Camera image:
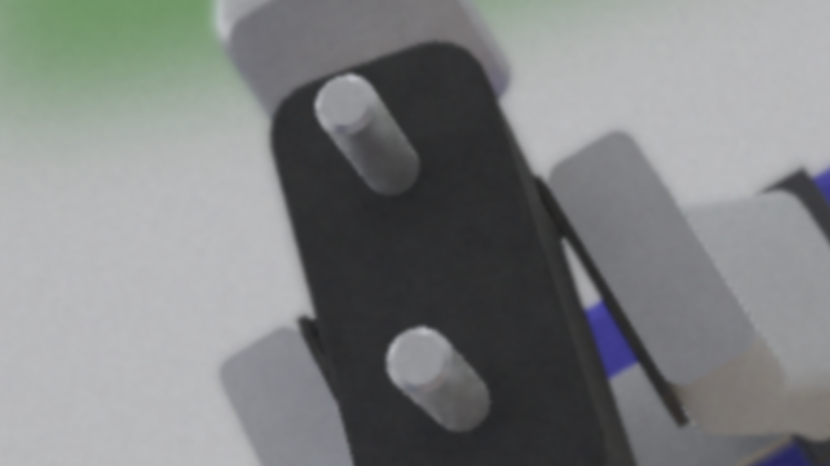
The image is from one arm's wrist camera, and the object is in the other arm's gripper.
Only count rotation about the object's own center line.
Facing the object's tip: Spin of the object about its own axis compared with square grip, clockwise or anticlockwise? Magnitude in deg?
12° clockwise

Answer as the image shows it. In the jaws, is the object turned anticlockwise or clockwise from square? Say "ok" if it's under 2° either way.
clockwise

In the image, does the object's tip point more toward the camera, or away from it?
toward

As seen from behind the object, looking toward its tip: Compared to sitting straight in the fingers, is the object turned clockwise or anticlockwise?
anticlockwise
